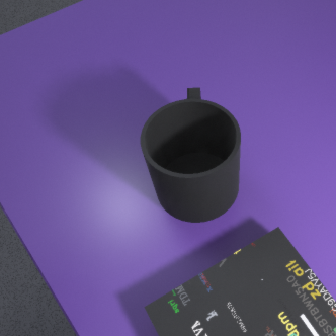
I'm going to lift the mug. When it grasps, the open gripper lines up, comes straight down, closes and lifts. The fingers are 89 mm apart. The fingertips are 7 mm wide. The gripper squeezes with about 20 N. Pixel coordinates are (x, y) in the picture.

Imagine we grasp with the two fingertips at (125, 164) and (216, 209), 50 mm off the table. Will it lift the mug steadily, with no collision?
No.
